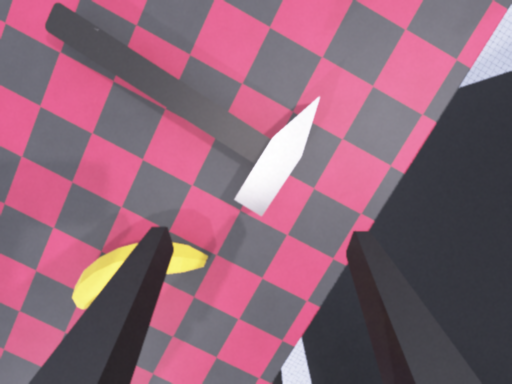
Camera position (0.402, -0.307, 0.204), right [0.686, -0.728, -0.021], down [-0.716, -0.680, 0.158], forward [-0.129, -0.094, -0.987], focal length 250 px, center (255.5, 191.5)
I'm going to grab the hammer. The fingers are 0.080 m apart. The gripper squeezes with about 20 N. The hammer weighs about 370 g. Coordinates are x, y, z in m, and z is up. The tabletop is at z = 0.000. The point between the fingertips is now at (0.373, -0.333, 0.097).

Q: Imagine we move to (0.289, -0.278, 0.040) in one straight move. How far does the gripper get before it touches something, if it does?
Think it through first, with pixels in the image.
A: Path of the gripper's tip: (259, 239) to (119, 242)
Height above the table: 0.097 m to 0.040 m
Nothing is in the way.
Answer: All the way
